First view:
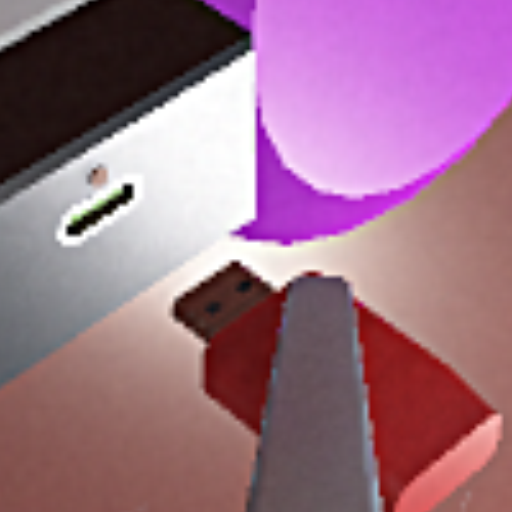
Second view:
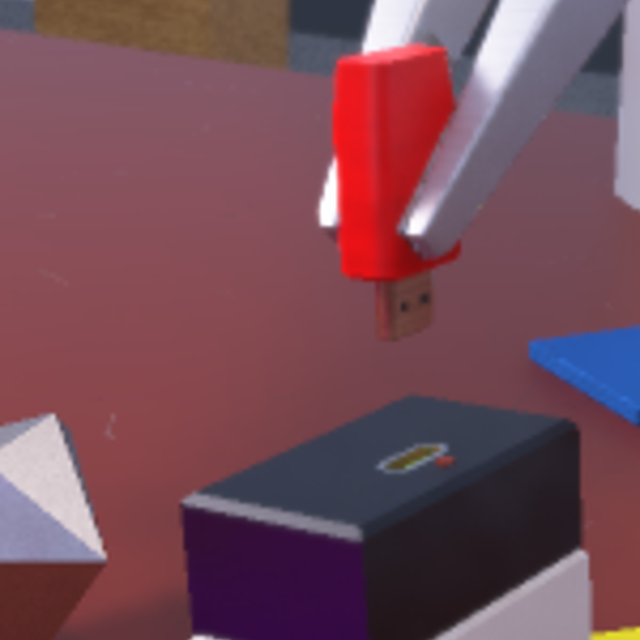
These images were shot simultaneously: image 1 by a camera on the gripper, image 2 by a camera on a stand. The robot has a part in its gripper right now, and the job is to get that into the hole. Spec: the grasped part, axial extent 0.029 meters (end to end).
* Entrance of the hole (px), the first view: (100, 209)
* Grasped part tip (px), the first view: (204, 287)
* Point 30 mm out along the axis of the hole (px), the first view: (333, 388)
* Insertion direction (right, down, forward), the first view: [-0.71, -0.54, 0.46]
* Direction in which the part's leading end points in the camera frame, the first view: [-0.71, -0.54, 0.46]
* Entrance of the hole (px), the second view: (413, 457)
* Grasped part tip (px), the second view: (406, 331)
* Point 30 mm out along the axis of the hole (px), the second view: (397, 180)
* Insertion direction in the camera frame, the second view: [0.05, 0.95, 0.31]
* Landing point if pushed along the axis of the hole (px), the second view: (413, 458)
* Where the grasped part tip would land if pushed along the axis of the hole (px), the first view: (101, 208)

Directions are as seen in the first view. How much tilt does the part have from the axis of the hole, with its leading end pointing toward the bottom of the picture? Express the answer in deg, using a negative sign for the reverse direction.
0
